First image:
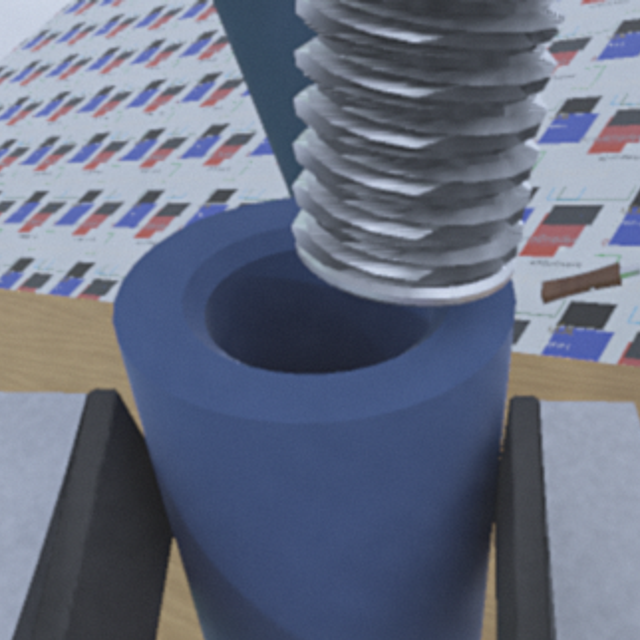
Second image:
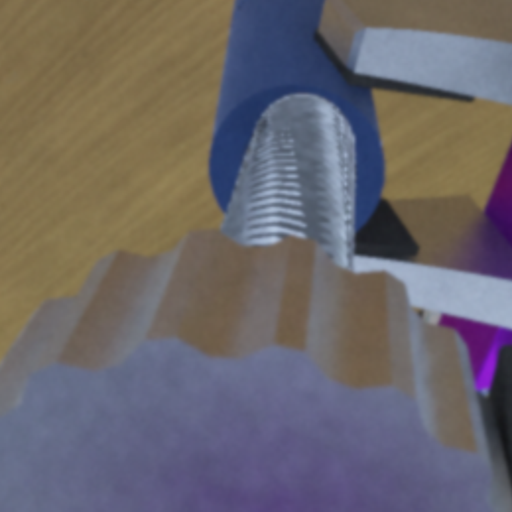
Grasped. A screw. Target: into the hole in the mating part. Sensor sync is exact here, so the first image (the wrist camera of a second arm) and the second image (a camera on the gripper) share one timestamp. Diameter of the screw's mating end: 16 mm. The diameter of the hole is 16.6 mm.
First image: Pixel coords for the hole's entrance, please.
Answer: [318, 291]
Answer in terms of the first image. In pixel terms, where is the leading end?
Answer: [406, 255]
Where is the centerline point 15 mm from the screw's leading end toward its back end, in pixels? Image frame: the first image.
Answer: [430, 22]
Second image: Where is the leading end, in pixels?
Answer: [304, 144]
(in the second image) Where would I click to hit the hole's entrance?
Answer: [297, 174]
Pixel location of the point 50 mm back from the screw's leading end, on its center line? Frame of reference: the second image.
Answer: [280, 285]
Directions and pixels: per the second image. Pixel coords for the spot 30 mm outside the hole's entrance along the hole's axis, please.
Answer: [299, 271]
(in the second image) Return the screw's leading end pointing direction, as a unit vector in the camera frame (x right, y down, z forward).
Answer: [0.00, -0.58, 0.82]
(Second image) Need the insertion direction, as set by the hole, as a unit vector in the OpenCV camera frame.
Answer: [-0.06, -0.67, 0.74]
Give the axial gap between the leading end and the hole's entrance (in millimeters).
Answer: 2.9 mm
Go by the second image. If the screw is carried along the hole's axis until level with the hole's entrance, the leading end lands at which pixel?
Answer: [303, 136]
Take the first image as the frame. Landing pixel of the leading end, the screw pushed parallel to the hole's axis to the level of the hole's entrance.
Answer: [406, 290]
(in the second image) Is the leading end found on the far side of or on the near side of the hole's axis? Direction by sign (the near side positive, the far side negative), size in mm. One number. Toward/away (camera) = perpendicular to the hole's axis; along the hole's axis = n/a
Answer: +6.2
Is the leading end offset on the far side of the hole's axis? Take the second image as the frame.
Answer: No
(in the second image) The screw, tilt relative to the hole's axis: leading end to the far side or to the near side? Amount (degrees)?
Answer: Far side, 6.4°
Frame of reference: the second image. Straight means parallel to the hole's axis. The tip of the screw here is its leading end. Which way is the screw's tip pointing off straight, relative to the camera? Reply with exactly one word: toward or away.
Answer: away
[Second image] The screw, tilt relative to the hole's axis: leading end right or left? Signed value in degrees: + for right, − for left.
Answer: +3.5
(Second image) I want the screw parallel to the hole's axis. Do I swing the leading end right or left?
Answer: Left
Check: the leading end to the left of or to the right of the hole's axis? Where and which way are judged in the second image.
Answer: Right
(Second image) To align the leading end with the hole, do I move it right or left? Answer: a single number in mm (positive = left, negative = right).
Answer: +1.1
